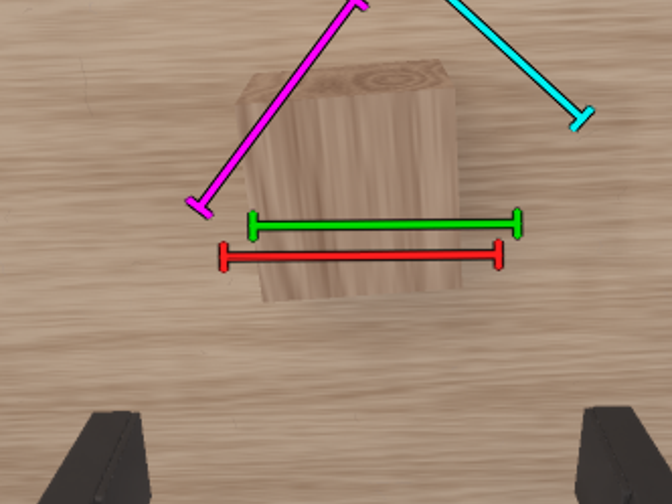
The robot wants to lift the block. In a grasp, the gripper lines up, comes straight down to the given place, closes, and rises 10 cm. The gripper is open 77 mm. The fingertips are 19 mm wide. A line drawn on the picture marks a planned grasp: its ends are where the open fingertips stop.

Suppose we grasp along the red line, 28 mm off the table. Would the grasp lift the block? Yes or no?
Yes
